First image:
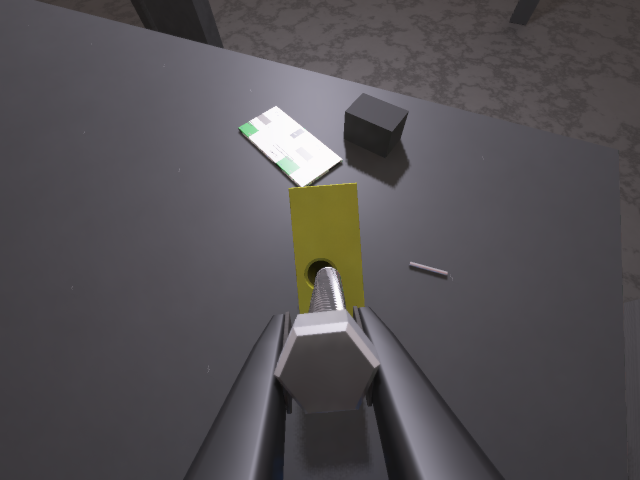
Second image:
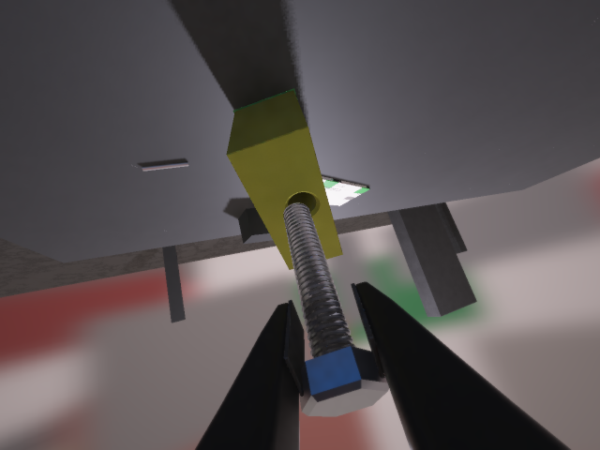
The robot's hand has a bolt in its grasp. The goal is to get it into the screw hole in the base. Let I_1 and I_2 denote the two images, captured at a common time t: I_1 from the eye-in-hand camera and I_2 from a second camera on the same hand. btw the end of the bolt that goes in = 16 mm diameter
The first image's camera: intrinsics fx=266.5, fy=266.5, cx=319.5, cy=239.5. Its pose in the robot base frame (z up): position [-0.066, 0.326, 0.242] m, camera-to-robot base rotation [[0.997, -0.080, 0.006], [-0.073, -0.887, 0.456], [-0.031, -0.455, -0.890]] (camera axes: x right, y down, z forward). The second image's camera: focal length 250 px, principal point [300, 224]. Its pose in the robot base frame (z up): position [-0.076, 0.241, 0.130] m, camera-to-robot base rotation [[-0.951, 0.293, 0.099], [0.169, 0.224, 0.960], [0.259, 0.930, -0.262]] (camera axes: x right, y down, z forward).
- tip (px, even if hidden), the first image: [328, 279]
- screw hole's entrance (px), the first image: [321, 274]
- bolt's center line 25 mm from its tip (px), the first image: [328, 291]
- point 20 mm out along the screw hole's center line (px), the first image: [321, 282]
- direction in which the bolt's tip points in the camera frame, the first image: [0.04, -0.11, 0.99]
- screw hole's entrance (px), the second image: [302, 206]
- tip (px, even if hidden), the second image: [296, 212]
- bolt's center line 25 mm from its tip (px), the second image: [304, 242]
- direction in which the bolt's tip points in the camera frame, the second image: [-0.17, -0.64, 0.75]
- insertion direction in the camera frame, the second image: [-0.13, -0.66, 0.74]
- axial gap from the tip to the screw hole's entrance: 6.6 mm
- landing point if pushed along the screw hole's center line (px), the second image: [294, 206]
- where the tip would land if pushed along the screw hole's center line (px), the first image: [327, 276]
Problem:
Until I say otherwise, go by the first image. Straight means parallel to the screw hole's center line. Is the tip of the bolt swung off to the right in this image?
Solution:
Yes.
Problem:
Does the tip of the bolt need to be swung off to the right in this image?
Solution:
No.
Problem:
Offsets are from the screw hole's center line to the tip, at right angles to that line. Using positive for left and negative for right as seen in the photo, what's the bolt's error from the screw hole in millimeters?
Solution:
-4.4 mm
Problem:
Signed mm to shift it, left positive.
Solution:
4.4 mm
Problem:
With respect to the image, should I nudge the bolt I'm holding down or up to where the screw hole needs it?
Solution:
up
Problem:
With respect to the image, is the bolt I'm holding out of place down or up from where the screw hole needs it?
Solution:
down
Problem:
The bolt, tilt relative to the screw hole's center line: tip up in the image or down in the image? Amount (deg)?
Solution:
1° up
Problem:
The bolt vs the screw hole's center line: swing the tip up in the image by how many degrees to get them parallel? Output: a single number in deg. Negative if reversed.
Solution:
-1
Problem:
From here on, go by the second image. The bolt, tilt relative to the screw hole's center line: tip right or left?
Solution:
left
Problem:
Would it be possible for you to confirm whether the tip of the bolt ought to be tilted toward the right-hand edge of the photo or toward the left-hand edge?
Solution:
It ought to be tilted toward the right-hand edge.
